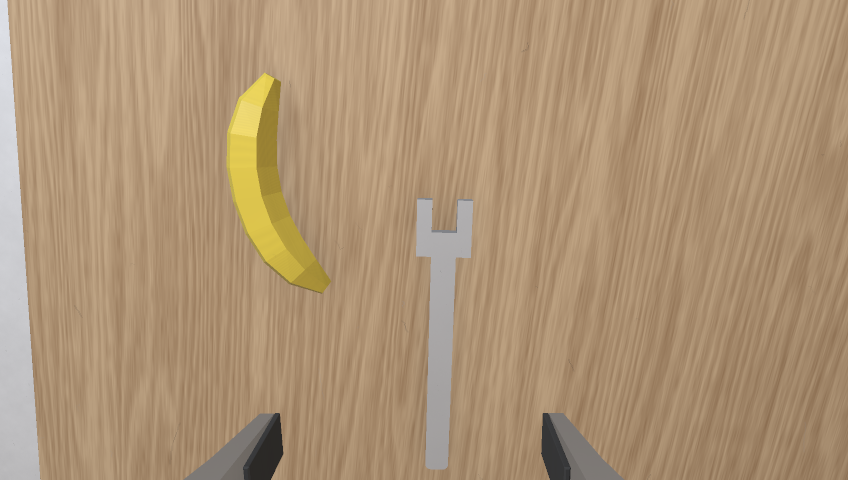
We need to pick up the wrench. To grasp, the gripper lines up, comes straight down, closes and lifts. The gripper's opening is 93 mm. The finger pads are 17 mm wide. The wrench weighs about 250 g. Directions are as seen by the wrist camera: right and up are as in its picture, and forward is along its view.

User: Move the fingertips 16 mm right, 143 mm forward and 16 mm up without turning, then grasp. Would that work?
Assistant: Yes

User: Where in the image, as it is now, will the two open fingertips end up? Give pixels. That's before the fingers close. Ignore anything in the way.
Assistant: (371, 320) and (512, 319)

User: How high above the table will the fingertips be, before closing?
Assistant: 6 mm

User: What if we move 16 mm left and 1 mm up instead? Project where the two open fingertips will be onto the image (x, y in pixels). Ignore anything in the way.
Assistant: (238, 430) and (497, 430)

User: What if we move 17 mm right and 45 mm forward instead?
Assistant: (348, 393) and (554, 392)
